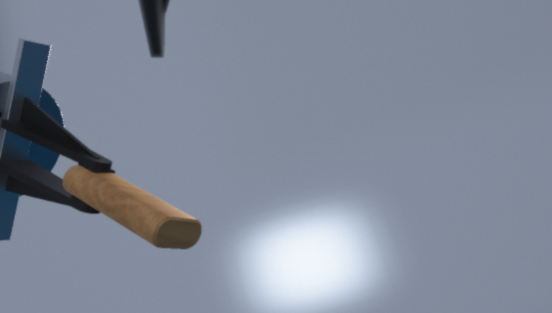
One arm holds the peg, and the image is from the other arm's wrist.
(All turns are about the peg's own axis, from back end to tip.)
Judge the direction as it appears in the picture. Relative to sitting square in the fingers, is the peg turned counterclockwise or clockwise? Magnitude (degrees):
Clockwise, 6.3°
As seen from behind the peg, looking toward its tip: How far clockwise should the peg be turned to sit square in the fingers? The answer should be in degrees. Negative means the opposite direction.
6.3
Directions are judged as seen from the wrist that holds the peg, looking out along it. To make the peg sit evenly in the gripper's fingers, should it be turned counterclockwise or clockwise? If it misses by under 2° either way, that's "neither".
Clockwise
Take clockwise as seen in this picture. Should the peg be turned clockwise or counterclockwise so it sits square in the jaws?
Counterclockwise
